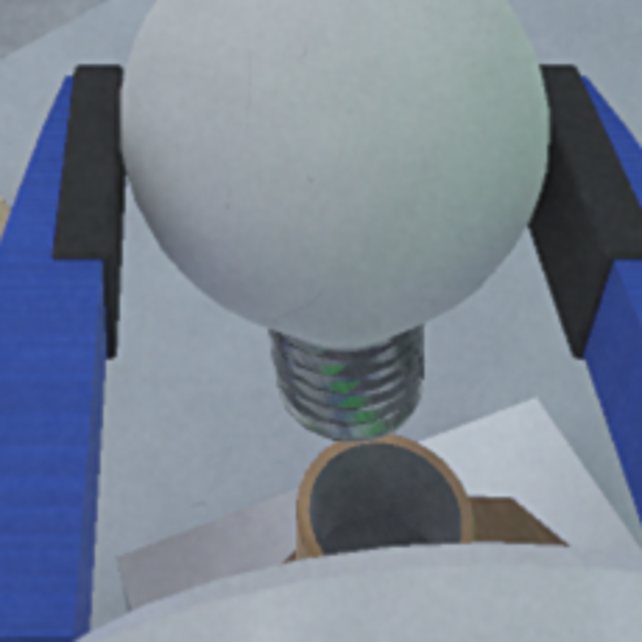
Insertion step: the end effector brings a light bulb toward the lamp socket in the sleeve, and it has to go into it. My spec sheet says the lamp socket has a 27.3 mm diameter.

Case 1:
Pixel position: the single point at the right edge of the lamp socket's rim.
[462, 524]

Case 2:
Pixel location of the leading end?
[349, 376]

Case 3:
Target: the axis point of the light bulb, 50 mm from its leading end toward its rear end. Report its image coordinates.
[332, 169]

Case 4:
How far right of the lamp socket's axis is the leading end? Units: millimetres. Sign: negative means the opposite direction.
-7.2

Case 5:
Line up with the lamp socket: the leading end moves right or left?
Right

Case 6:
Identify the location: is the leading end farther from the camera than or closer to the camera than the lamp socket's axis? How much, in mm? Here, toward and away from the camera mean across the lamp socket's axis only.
Farther, 5.8 mm

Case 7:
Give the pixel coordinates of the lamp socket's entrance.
[384, 513]

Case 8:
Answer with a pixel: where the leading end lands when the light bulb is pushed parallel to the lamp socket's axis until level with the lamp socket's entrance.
[346, 476]
